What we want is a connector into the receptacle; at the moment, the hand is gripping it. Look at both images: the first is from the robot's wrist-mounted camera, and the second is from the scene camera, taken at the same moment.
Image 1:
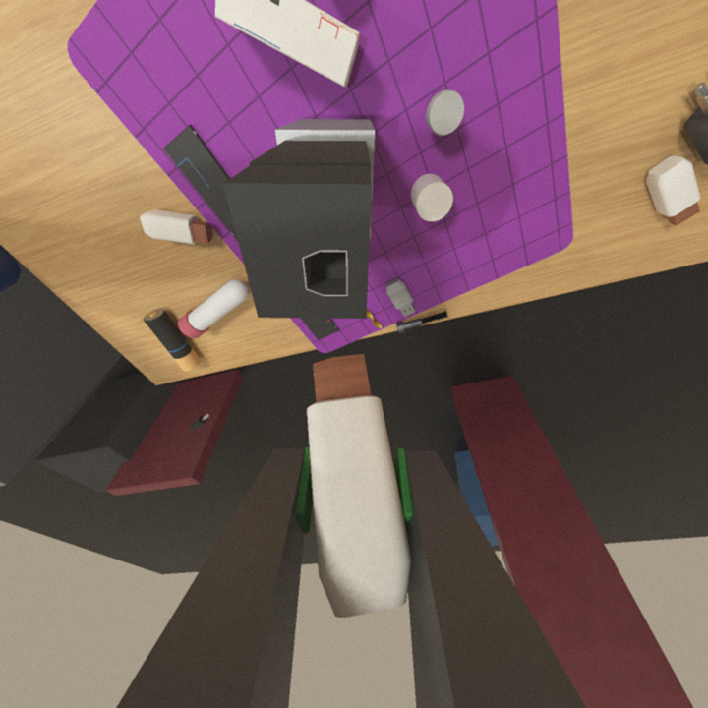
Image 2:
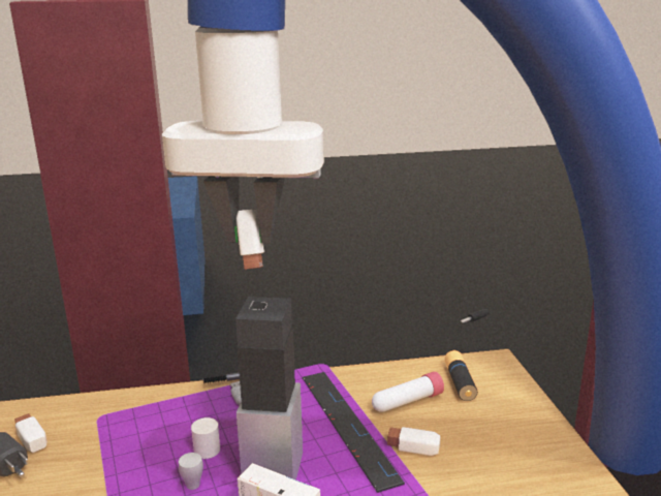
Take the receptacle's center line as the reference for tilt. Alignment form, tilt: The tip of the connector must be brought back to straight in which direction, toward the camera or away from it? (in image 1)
The tip must be brought back 18.8° away from the camera.

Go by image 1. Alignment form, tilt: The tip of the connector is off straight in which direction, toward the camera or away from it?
The tip is off straight by 18.8° toward the camera.

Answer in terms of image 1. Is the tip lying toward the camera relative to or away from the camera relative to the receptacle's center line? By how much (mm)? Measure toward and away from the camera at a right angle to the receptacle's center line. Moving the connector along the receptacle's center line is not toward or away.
11.6 mm away

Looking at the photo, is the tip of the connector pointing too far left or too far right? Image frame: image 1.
It's pointing too far left.

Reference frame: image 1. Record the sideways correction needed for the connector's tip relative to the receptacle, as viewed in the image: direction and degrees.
Right, 11.5°
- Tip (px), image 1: [338, 368]
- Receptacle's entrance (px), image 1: [325, 274]
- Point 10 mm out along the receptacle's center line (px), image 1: [323, 290]
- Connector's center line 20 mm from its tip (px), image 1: [348, 445]
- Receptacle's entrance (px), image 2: [258, 305]
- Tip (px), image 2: [254, 267]
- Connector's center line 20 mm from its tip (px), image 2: [251, 244]
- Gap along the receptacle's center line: 29.4 mm
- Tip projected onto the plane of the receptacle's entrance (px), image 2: [256, 299]
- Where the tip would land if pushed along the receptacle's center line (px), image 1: [342, 308]

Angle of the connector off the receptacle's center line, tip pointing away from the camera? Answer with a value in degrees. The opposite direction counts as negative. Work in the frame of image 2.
-21.6

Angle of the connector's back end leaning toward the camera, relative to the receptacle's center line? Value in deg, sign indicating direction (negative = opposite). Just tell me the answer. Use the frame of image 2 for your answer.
-21.6
